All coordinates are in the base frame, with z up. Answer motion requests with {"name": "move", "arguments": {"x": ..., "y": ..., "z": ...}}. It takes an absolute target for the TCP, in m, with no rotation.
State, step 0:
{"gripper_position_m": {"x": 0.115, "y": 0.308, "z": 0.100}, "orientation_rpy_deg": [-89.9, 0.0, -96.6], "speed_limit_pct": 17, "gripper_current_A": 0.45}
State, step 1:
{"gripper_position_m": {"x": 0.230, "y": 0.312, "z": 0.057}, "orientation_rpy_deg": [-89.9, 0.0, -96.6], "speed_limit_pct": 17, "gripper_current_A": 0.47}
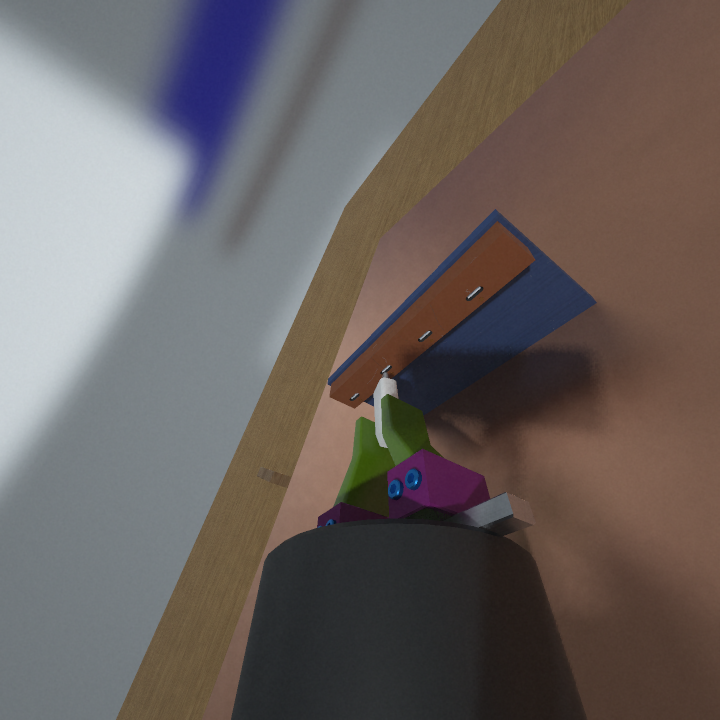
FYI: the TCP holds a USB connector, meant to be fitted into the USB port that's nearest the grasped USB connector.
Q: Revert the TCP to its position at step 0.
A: {"name": "move", "arguments": {"x": 0.115, "y": 0.308, "z": 0.100}}
